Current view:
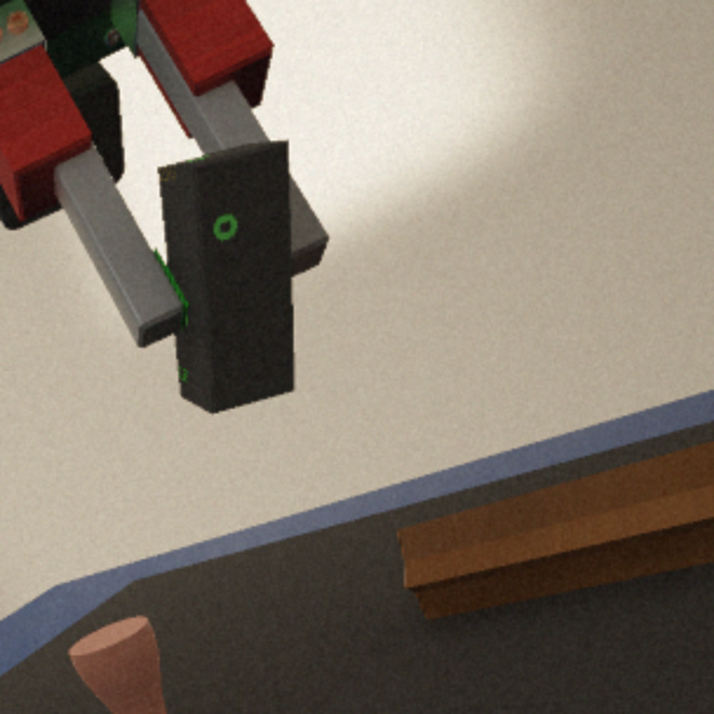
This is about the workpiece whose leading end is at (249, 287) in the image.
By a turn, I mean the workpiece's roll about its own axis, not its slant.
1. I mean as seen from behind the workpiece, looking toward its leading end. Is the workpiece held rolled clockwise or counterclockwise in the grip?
counterclockwise
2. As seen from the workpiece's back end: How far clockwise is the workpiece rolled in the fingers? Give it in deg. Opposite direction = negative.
-10
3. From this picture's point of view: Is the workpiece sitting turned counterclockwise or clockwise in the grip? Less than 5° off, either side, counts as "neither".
clockwise
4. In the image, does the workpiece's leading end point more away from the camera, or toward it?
toward
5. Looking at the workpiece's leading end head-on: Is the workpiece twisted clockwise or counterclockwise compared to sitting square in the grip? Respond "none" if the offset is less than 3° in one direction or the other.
clockwise
